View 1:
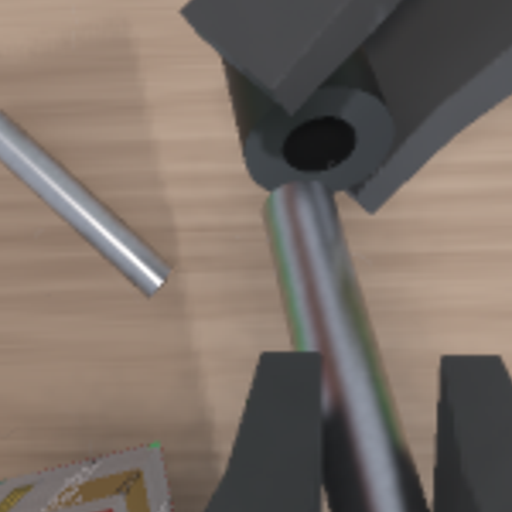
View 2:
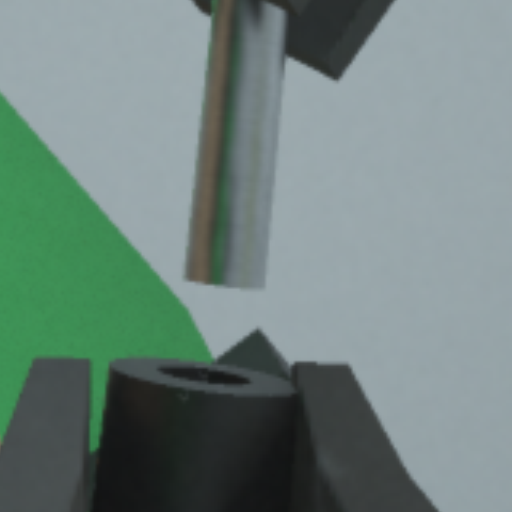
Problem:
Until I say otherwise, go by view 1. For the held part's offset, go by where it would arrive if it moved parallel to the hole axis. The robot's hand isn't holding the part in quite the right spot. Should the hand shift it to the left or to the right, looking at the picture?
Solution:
It should shift it to the right.

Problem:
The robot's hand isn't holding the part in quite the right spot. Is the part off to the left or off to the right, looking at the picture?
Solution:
It's off to the left.
